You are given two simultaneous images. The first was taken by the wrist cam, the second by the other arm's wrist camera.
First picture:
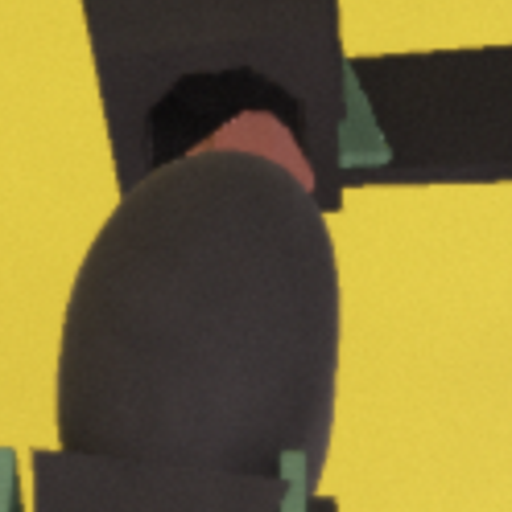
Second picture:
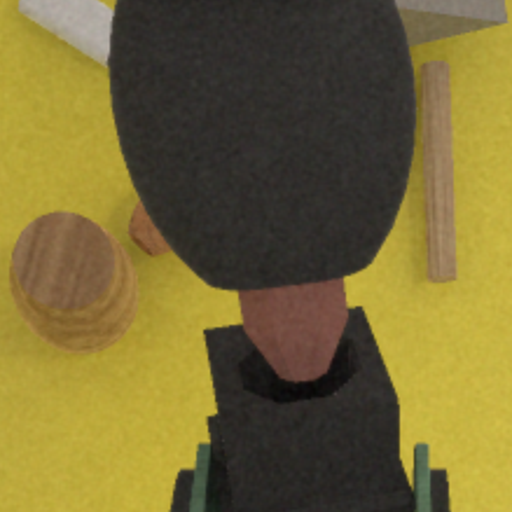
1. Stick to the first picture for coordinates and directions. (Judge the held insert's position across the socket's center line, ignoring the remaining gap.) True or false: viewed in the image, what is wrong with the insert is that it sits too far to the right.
True
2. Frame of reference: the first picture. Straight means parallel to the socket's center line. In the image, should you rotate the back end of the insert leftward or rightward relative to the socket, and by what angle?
Rightward, 13°
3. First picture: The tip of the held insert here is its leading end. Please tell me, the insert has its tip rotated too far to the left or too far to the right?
Too far to the right.
